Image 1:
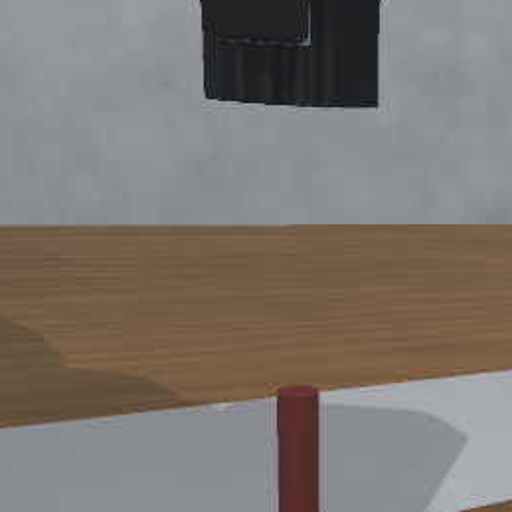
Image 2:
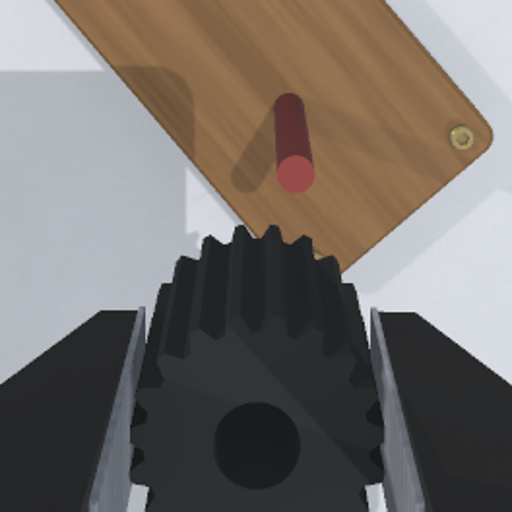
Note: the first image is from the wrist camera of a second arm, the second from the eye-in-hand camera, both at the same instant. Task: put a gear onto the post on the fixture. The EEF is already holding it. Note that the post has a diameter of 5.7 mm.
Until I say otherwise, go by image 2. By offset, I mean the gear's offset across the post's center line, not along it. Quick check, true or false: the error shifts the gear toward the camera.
False
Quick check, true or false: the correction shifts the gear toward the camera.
True
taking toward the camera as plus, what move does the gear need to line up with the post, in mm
+1.9 mm
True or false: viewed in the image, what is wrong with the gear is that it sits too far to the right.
False
